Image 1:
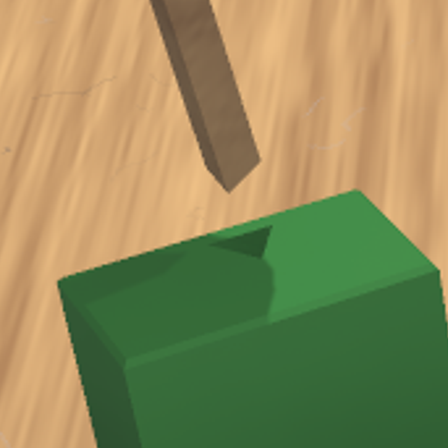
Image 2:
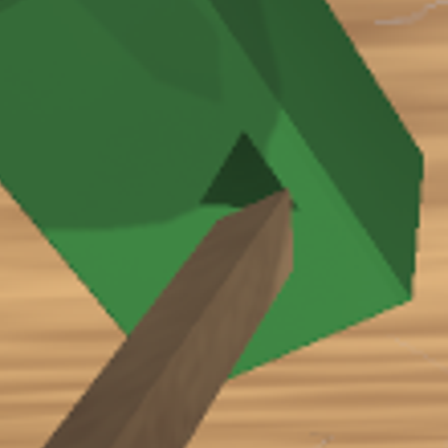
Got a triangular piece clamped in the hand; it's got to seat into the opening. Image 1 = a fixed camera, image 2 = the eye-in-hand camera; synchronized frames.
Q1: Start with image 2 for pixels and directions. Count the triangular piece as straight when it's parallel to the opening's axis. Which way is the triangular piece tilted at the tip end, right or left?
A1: Right

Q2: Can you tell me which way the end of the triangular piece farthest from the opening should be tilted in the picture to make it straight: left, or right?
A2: Right

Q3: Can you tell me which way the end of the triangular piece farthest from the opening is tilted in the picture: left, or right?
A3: Left

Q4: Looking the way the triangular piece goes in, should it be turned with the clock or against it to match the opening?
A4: Against it

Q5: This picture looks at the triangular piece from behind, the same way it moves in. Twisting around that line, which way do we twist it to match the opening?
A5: Counterclockwise.

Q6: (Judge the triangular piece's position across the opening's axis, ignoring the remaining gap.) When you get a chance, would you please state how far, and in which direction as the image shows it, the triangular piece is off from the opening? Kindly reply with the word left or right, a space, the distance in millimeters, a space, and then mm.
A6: right 4 mm

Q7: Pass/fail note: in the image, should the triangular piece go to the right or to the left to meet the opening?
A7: To the left

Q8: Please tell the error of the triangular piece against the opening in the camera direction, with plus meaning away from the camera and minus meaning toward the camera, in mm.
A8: -3 mm

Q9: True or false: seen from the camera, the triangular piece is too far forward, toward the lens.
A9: True
